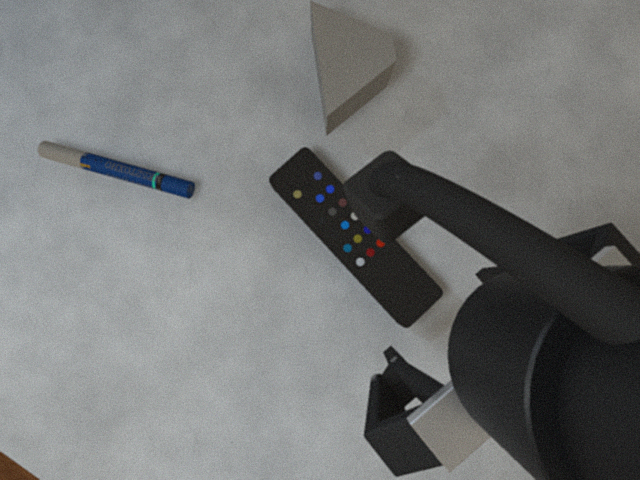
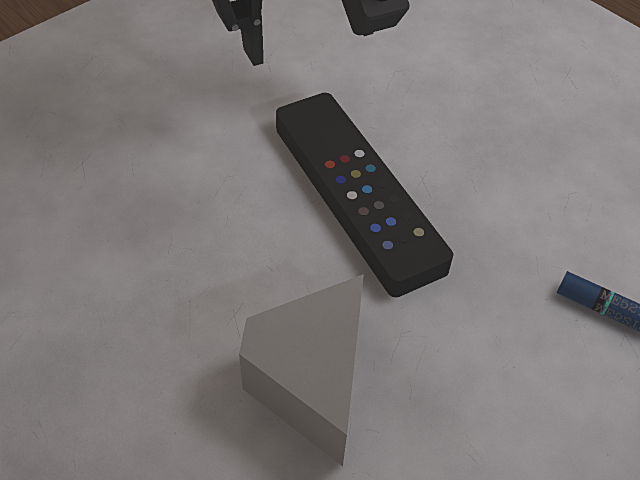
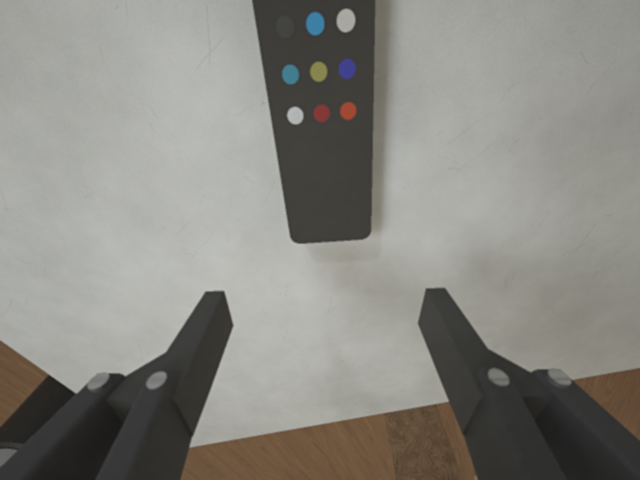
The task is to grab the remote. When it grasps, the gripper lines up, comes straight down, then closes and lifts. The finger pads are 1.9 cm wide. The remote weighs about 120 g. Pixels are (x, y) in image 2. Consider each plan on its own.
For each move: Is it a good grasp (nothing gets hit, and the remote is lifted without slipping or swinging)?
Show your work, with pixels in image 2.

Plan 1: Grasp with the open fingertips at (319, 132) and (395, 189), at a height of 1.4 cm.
Way in: a finger hits the remote at (303, 129).
Answer: No

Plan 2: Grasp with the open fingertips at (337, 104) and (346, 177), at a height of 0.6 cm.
Way in: a finger hits the remote at (361, 172).
Answer: No

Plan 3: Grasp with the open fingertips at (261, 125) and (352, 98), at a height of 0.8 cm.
Way in: clear.
The fingers overlap it by 1.1 cm from their tips.
Width at the pads: 4.6 cm
Once gripped, the pads press on it head-on.
Weight: about 120 g
Center of mass: (357, 186), 8.4 cm horizontally from the middle of where it's gripped
The pads can hold that.
Answer: Yes

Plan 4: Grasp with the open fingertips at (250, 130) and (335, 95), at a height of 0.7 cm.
Way in: clear.
The fingers overlap it by 1.2 cm from their tips.
Width at the pads: 4.6 cm
Once gripped, the pads press on it head-on.
Weight: about 120 g
Center of mass: (357, 186), 8.6 cm horizontally from the middle of where it's gripped
The pads can hold that.
Answer: Yes

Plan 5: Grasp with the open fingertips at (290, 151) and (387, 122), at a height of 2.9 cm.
Way in: clear.
Between the pads: nothing. They close 1.0 cm short of it.
Answer: No

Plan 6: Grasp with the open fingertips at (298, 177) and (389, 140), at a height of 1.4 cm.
Way in: clear.
The fingers overlap it by 0.5 cm from their tips.
Width at the pads: 4.6 cm
Once gripped, the pads press on it head-on.
Weight: about 120 g
Center of mass: (357, 186), 2.3 cm horizontally from the middle of where it's gripped
The pads can hold that.
Answer: Yes
